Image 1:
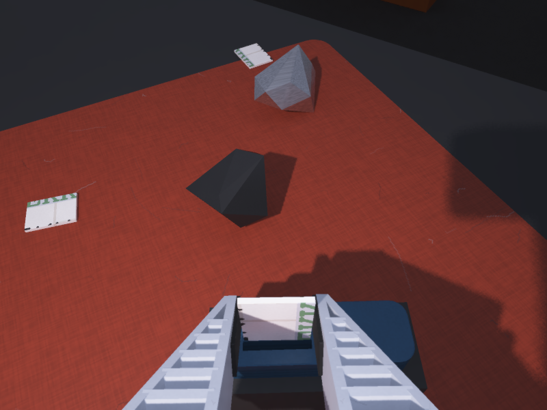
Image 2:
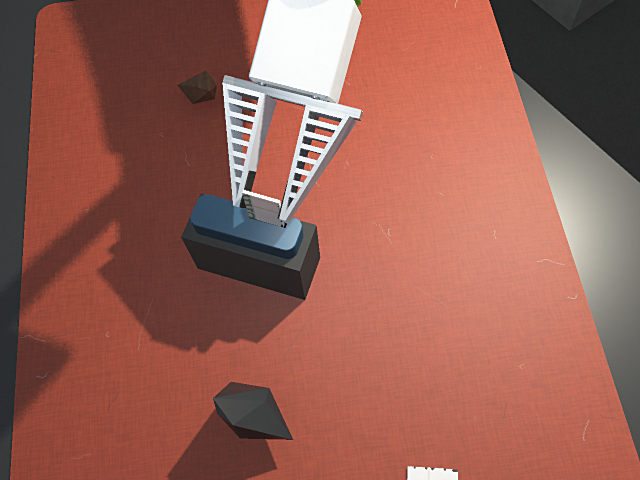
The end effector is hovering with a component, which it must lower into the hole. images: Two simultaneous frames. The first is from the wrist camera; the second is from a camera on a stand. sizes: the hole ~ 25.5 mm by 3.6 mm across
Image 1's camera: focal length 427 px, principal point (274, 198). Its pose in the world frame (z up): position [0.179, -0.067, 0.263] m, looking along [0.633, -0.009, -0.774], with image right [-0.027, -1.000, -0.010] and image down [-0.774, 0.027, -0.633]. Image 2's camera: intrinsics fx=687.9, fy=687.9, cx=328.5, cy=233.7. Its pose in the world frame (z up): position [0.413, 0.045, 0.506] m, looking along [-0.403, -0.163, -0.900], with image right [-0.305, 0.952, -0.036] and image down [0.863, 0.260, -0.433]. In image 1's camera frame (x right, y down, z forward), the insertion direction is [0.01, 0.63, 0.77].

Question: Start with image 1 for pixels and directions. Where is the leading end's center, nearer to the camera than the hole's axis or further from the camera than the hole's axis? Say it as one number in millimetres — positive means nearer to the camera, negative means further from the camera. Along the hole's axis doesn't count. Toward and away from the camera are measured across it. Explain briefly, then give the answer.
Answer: Image 1: leading end at (277, 337), hole at (277, 345)
Image 2: leading end at (266, 221), hole at (268, 220)
Let g be the gap along the axis, d the offset away from image 1's camera, and s the offset to the right in image 1
s ≈ -0.1 mm
In image 1 it looks 2.6 mm out along the axis: 0.35 g + 0.94 d = 2.6
In image 2 it looks -0.1 mm out along the axis: 0.47 g - 0.74 d + 0.49 s = -0.1
Solving: g = 2.7 mm, d = 1.8 mm
=> -1.8
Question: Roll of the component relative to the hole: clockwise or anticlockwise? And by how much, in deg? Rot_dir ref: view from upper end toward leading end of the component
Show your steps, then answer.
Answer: Across its leading end, its midline runs from (244, 338) to (309, 337)
Matched to the hole, that would run from (244, 338) to (309, 336)
So it's rolled about 1° clockwise
=> clockwise, 1 degree
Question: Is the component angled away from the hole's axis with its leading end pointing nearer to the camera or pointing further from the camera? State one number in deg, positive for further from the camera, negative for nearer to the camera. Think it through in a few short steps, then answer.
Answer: Leading end at (277, 337)
30 mm back along its center line: (276, 302)
If it were straight, that would be at (276, 300)
The difference has a component of 2.0 px nearer to the camera
At about 2.98 px/mm, that's 2.0 / 2.98 = 0.7 mm
Its upper end leans asin(0.7 / 30) = 1° that way, so its leading end points further from the camera
=> +1
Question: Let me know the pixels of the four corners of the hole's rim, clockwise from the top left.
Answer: (242, 341), (311, 339), (312, 348), (242, 350)
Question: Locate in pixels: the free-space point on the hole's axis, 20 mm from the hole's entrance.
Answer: (277, 322)
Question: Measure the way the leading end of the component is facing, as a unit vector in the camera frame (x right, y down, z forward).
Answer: [0.01, 0.62, 0.79]
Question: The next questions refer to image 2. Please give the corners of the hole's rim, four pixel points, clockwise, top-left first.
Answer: (250, 213), (287, 223), (285, 228), (248, 218)
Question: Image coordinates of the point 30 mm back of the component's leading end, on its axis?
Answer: (261, 198)
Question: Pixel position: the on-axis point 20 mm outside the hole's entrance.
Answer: (264, 206)
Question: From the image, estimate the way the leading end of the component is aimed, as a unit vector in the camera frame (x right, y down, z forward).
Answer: [0.03, 0.45, 0.89]
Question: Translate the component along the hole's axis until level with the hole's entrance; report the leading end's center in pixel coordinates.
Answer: (267, 223)
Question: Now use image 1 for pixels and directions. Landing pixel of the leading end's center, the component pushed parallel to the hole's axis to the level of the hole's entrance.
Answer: (277, 340)
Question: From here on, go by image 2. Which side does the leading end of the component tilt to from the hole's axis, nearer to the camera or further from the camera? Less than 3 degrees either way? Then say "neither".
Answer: neither
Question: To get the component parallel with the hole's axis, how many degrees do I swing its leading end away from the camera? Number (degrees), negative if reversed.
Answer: +1
